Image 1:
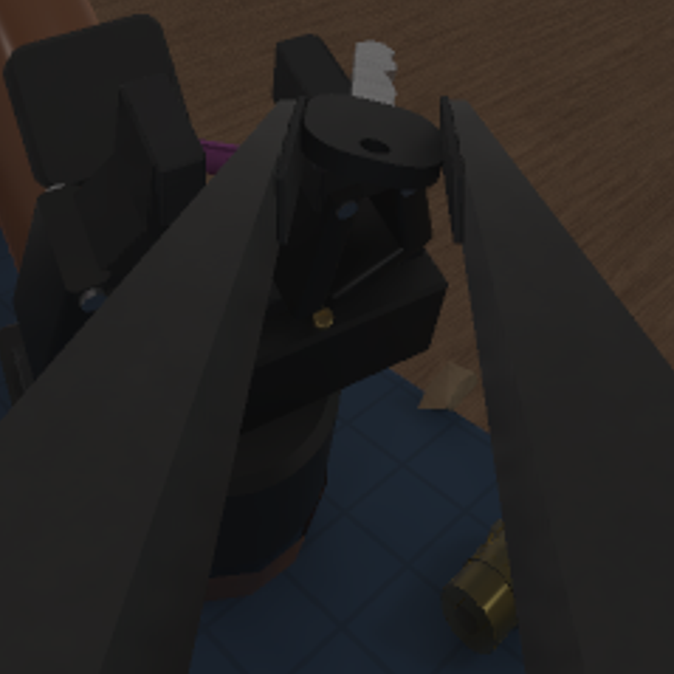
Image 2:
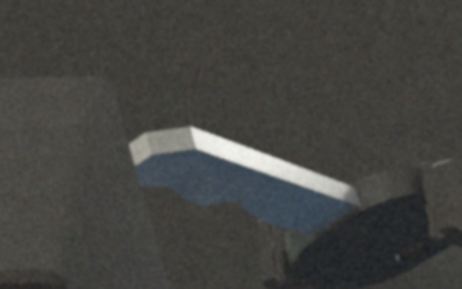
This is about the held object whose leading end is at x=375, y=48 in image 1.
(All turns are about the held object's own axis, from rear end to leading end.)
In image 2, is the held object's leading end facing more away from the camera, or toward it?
toward

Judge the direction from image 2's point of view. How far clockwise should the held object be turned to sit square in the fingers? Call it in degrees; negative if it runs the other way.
15

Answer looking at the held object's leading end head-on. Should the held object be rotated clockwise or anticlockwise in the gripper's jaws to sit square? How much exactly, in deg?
clockwise, 15°

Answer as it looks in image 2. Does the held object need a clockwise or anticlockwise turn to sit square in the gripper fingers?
clockwise
